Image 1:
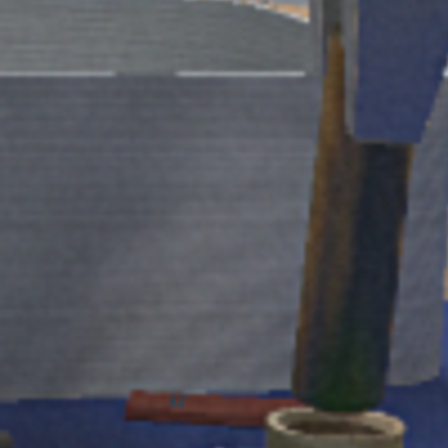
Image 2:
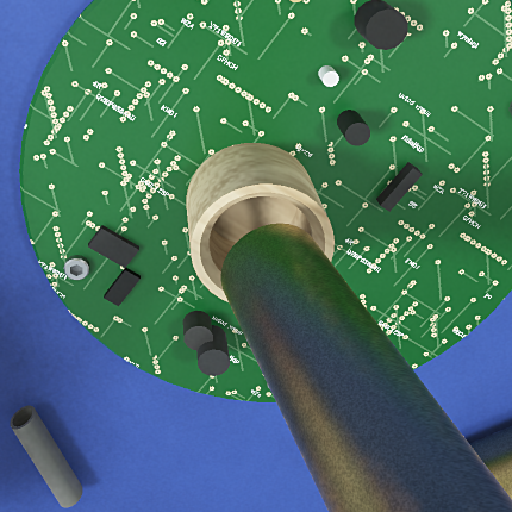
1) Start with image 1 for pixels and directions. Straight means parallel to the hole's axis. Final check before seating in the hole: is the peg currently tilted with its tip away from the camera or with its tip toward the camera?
It is tilted with its tip 11° away from the camera.
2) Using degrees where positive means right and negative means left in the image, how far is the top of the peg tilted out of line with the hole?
3°
